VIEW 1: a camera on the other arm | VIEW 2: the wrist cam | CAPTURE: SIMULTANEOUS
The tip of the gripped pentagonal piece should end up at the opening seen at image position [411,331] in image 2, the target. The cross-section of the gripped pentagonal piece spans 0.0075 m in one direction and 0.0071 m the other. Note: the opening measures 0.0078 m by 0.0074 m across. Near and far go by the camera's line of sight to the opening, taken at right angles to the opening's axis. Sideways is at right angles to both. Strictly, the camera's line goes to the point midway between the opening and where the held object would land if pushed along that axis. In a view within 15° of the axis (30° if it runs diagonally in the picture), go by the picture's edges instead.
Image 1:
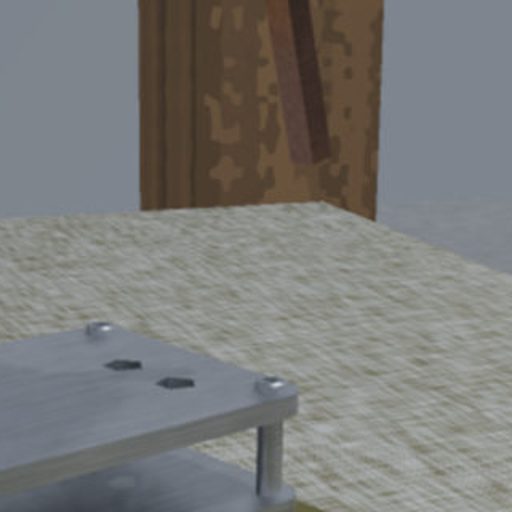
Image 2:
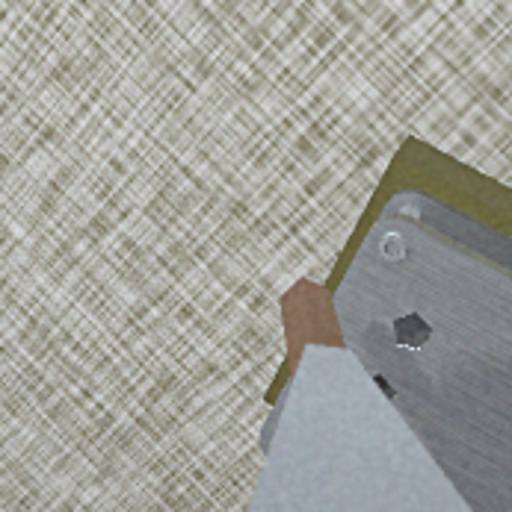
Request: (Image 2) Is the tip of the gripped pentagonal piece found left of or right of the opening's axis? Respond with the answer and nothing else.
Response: Left
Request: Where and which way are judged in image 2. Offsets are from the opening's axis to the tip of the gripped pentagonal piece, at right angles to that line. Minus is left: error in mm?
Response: -18.1 mm
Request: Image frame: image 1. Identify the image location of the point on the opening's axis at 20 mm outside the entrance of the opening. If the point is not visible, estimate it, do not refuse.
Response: [175, 279]
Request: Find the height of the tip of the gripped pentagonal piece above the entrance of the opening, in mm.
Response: 43.4
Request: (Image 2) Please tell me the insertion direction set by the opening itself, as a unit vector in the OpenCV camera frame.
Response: [0.26, -0.24, 0.94]
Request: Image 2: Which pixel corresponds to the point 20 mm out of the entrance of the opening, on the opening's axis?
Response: [396, 375]
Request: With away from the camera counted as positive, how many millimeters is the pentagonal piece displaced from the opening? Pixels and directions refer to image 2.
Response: -16.1 mm
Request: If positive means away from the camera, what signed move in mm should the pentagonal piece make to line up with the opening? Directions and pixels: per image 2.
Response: +16.1 mm
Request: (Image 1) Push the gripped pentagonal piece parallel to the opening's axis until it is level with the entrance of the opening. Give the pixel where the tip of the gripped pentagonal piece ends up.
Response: [305, 382]
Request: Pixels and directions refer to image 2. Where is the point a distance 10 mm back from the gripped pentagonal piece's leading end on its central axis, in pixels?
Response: [312, 331]
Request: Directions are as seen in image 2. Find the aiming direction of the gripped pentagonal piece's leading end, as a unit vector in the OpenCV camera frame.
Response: [-0.08, -0.30, 0.95]
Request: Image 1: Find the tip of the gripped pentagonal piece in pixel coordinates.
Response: [310, 156]
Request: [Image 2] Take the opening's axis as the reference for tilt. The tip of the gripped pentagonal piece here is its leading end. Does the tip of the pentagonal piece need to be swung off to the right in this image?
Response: Yes.
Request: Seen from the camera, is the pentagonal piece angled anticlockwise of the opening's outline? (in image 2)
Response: Yes
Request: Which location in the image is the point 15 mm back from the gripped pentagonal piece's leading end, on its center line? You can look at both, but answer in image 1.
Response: [298, 80]
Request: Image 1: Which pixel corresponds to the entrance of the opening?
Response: [175, 383]
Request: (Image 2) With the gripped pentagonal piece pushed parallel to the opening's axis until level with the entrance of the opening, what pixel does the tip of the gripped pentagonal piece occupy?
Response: [361, 220]
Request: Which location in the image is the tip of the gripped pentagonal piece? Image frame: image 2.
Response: [305, 300]
